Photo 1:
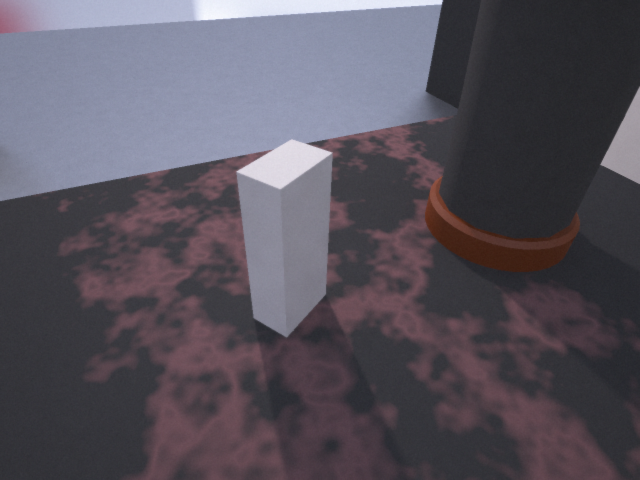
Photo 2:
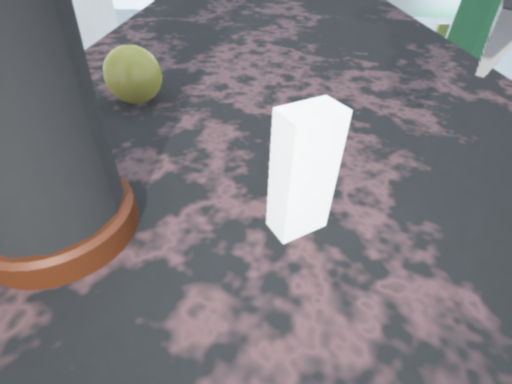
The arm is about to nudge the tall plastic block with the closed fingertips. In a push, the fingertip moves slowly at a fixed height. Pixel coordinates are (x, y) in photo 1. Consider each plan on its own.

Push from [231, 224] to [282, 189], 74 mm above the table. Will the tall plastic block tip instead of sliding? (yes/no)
yes

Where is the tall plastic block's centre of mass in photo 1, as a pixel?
[289, 244]

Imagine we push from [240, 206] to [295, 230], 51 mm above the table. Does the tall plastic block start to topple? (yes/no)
yes
